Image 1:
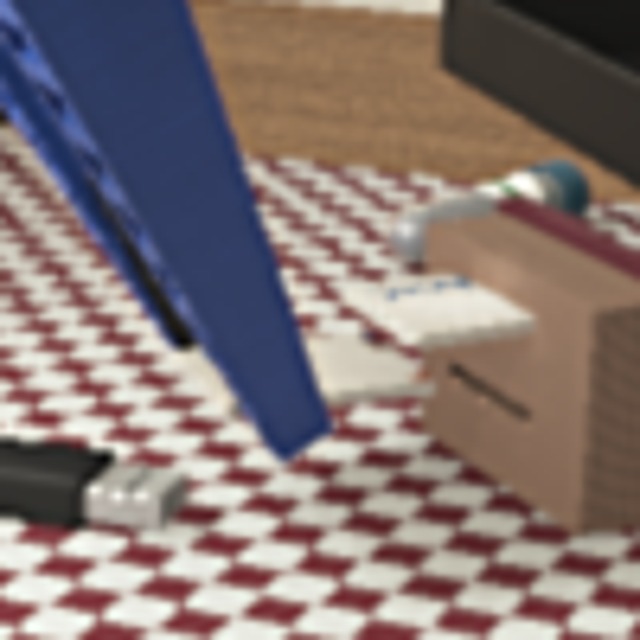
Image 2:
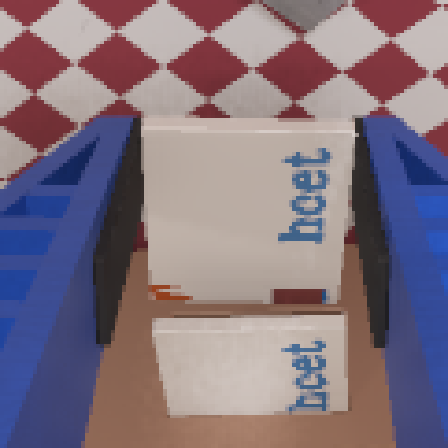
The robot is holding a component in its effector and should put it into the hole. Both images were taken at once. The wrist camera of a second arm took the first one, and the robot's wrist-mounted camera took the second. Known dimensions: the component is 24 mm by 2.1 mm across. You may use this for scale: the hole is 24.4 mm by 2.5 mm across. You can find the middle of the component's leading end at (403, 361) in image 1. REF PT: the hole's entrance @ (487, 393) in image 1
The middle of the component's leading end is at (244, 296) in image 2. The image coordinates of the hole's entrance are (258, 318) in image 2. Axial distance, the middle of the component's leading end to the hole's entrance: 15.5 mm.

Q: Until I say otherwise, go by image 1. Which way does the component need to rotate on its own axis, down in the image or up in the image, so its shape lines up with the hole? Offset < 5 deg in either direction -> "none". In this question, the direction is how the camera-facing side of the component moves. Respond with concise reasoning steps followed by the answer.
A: Across its leading end, its midline runs from (402, 367) to (403, 354)
Matched to the hole, that would run from (402, 367) to (403, 354)
So it's rolled about 0°
Final answer: none
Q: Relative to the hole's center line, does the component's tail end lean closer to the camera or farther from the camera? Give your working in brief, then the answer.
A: If it were straight, the component would be seen about 63° from end-on
It's seen about 67° from end-on
Its tail end leans 67 - 63 = 4° farther from the camera, so its leading end points closer to the camera
Final answer: farther
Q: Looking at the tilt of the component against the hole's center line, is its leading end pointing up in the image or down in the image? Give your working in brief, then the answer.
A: Leading end at (403, 361)
30 mm back along its center line: (212, 383)
If it were straight, that would be at (218, 389)
The difference has a component of 6.9 px up in the image
At about 6.94 px/mm, that's 6.9 / 6.94 = 1.0 mm
Its tail end leans asin(1.0 / 30) = 2° that way, so its leading end points down in the image
Final answer: down
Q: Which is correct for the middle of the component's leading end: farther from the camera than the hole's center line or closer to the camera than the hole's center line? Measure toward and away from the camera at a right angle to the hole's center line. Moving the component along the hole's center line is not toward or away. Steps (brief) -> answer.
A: Image 1: leading end at (403, 361), hole at (487, 393)
Image 2: leading end at (244, 296), hole at (258, 318)
Let g be the gap along the axis, d the offset away from image 1's camera, and s the offset downward in image 1
s ≈ -6.8 mm
In image 1 it looks 11.6 mm out along the axis: 0.87 g + 0.49 d + 0.01 s = 11.6
In image 2 it looks -1.6 mm across the axis (right is positive): 0.95 d - 0.3 s = -1.6
Solving: g = 15.6 mm, d = -3.8 mm
Final answer: closer
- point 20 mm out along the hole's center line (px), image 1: (372, 411)
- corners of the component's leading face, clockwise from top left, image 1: (372, 330), (436, 380), (435, 394), (371, 343)
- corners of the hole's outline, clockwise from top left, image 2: (173, 313), (344, 308), (345, 322), (172, 327)
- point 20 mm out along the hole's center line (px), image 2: (249, 228)
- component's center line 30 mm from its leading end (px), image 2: (248, 136)
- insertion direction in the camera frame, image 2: [0.05, 0.77, 0.64]
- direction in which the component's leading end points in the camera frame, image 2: [-0.03, 0.77, 0.64]
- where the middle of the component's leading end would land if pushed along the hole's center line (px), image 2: (251, 363)
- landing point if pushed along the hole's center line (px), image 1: (492, 347)
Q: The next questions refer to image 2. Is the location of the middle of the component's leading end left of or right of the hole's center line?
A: left
